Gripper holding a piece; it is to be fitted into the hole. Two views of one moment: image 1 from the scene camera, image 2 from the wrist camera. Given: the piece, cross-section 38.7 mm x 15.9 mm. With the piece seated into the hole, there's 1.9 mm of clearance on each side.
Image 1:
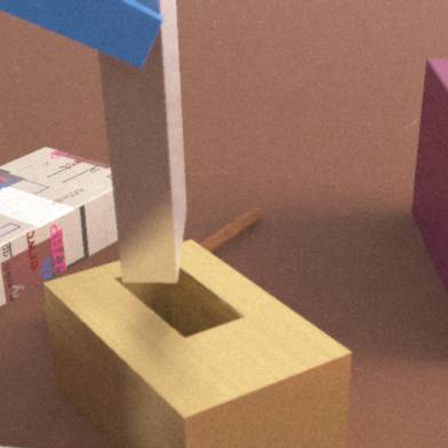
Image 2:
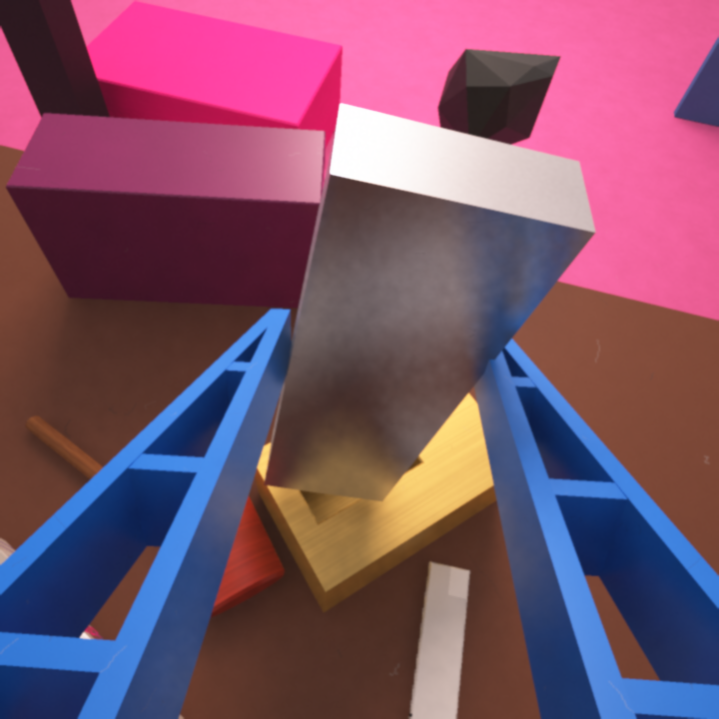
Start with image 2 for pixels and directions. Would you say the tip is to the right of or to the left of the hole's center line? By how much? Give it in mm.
10.3 mm left
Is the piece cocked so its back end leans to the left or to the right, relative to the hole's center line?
right
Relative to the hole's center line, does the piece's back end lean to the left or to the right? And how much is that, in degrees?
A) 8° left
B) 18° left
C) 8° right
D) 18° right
C
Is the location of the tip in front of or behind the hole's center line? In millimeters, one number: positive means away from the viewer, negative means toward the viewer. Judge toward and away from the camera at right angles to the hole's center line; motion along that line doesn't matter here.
-7.0
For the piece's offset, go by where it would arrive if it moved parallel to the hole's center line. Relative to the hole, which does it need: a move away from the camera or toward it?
away
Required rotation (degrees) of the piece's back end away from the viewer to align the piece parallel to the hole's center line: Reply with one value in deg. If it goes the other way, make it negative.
0
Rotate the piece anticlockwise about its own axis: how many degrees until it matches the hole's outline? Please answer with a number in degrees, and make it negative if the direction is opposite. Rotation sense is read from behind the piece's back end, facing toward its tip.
36
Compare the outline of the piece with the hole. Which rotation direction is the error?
Clockwise
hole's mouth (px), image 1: [176, 296]
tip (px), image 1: [156, 244]
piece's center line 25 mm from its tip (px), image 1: [150, 172]
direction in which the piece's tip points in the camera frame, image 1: [0.01, 0.77, 0.64]
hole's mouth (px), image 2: [357, 468]
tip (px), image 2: [326, 470]
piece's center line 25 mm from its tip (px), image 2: [340, 439]
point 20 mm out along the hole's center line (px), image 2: [361, 444]
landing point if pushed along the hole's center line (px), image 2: [325, 483]
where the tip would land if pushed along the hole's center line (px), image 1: [157, 279]
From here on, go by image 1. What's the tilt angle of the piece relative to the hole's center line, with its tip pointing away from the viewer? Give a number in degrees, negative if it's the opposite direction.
8
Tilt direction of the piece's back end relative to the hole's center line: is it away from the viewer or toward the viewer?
toward
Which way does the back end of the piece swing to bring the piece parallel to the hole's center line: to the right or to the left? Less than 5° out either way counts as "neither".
neither
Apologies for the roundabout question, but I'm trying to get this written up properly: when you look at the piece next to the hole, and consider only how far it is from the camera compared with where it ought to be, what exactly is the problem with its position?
It's too far from the camera
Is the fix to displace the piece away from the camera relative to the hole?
No
